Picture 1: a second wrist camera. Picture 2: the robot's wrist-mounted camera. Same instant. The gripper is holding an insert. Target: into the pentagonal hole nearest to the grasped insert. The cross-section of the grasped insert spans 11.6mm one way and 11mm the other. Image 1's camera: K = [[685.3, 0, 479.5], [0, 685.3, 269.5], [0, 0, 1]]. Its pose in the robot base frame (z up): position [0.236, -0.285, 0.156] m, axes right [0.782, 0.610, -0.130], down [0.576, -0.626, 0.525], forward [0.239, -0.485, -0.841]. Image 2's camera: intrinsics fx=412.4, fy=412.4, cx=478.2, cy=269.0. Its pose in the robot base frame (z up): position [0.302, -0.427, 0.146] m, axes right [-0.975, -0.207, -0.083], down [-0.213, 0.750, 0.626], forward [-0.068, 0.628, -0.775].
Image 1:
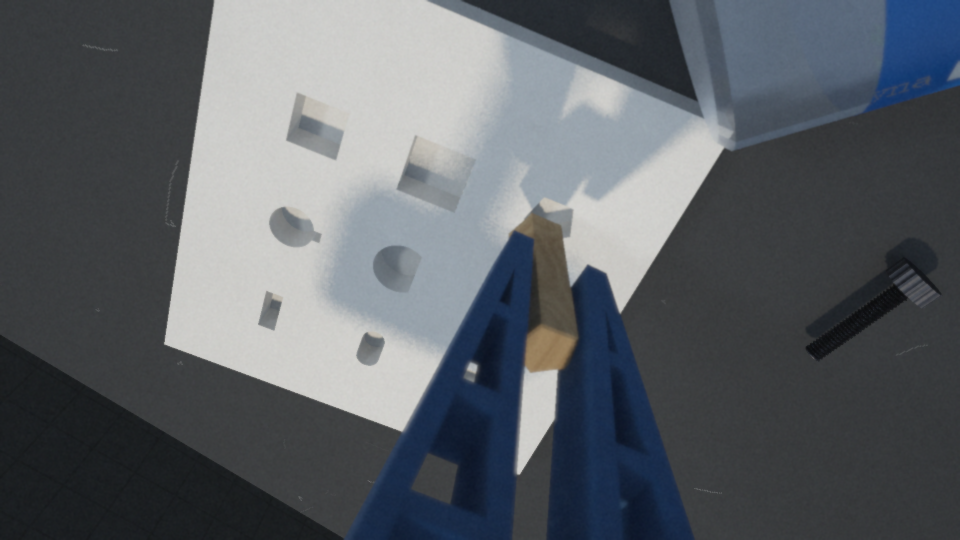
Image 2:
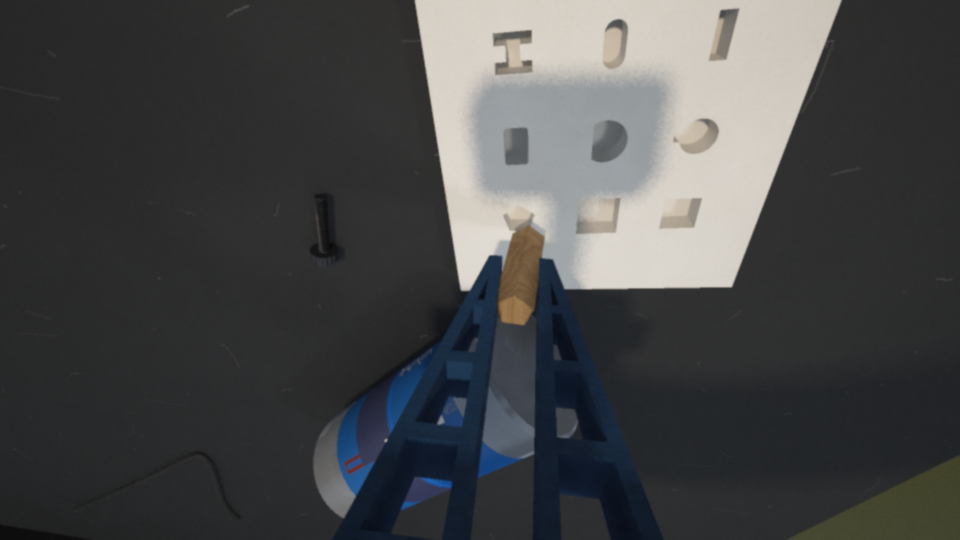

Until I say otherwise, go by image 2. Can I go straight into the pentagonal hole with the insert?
No. Swing the insert's rear end 7 degrees right, pivoting on its tip. Turn it 5 degrees counterclockwise, as seen from its rear end. Shift the insert 3 mm left and 1 mm toward the camera. Then slide it straight in.
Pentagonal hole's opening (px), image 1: (550, 221)
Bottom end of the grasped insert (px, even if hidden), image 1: (535, 235)
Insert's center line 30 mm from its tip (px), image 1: (543, 322)
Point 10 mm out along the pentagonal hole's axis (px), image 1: (548, 242)
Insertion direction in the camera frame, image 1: [0.13, -0.52, 0.84]
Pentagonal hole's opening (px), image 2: (518, 219)
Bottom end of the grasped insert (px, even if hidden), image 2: (528, 238)
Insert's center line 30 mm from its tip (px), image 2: (516, 294)
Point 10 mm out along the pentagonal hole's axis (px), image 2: (518, 234)
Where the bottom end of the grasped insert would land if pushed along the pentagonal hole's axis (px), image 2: (528, 221)
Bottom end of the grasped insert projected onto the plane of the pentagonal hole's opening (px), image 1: (538, 211)
